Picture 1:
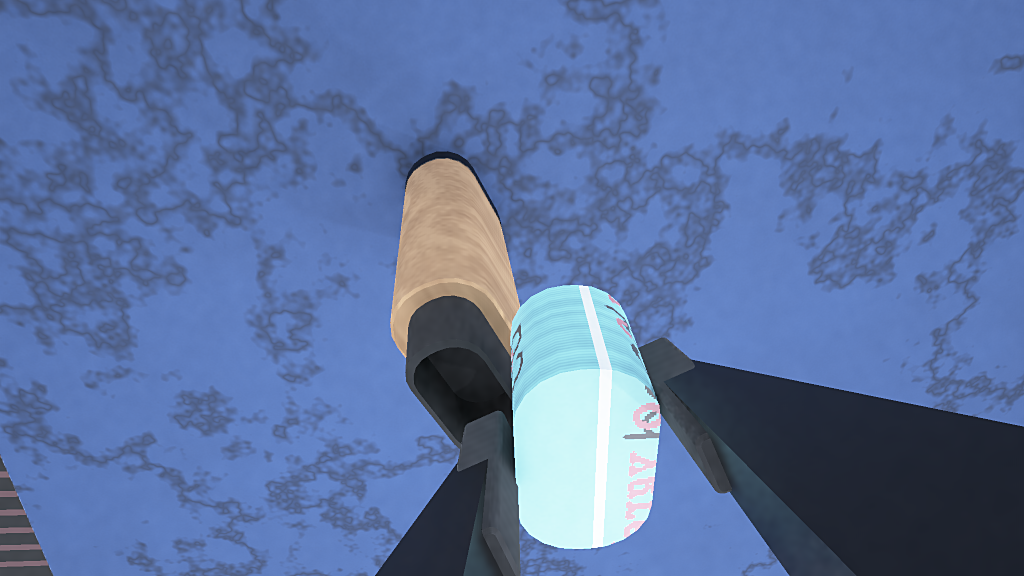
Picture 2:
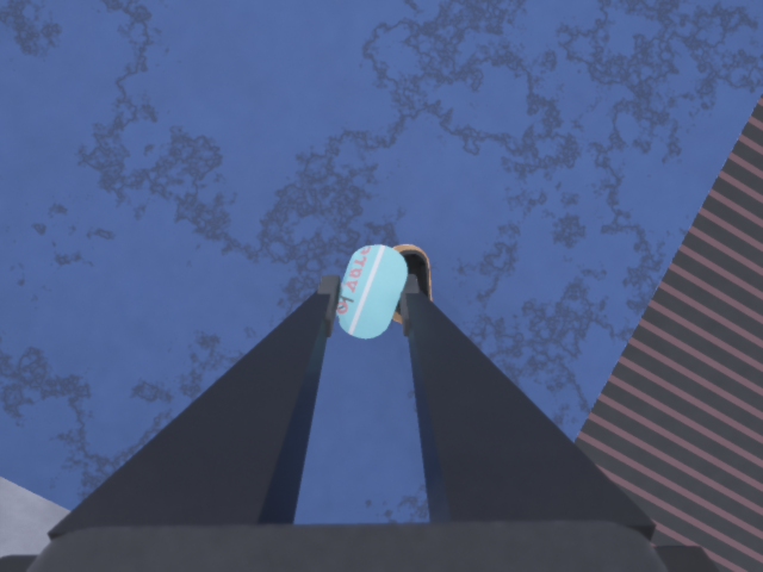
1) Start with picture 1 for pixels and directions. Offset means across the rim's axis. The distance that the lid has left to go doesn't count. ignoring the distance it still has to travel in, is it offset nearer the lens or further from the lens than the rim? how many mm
nearer the lens, 5.7 mm
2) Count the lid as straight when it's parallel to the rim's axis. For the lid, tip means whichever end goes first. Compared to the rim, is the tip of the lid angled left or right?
Right.
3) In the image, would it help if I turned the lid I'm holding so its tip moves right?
No
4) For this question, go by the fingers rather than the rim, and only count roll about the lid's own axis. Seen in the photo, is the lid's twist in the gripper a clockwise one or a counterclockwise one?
It's a clockwise twist.
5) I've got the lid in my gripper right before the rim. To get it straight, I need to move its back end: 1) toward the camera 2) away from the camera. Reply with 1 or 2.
2
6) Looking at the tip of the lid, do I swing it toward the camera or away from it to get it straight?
Toward
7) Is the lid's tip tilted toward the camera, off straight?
No.
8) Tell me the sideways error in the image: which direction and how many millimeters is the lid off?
Right, 19.1 mm
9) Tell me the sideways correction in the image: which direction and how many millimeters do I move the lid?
Left, 19.1 mm
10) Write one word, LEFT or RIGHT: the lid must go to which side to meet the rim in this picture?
LEFT
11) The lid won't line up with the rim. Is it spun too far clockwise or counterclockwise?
It's spun 24° too far clockwise.
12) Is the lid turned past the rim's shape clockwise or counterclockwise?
clockwise
